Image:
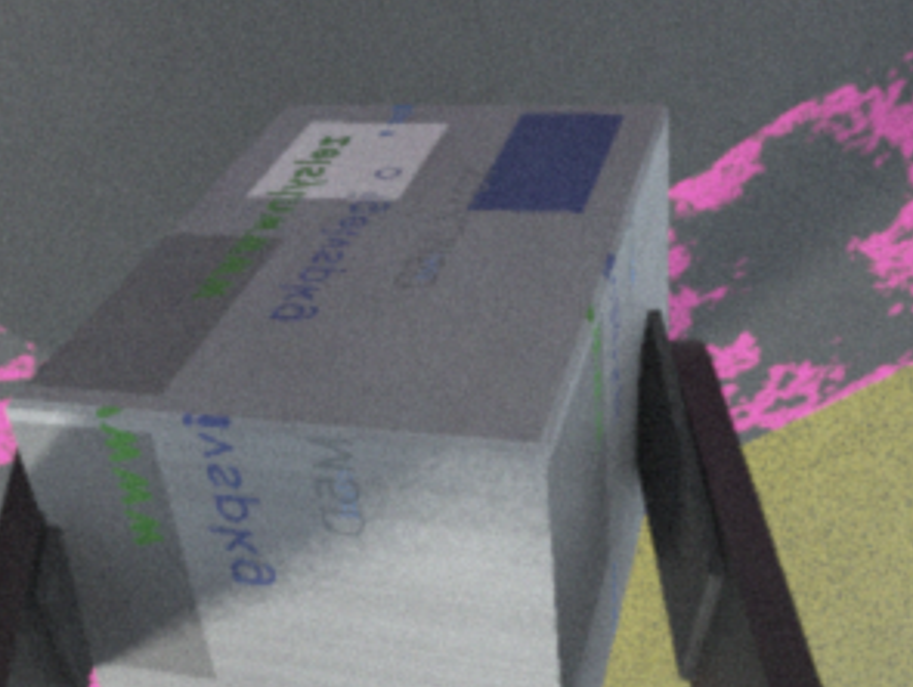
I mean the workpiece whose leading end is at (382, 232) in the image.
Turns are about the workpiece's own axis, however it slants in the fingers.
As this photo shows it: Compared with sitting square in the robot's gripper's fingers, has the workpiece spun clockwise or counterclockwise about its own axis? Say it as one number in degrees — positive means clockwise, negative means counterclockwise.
19
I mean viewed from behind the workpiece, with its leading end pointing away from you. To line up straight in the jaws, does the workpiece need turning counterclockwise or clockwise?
clockwise
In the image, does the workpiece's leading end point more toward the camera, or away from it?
toward
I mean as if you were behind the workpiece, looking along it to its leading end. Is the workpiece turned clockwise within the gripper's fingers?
no
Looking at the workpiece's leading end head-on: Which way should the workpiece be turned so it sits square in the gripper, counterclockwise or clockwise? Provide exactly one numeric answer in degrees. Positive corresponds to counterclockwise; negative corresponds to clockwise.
19
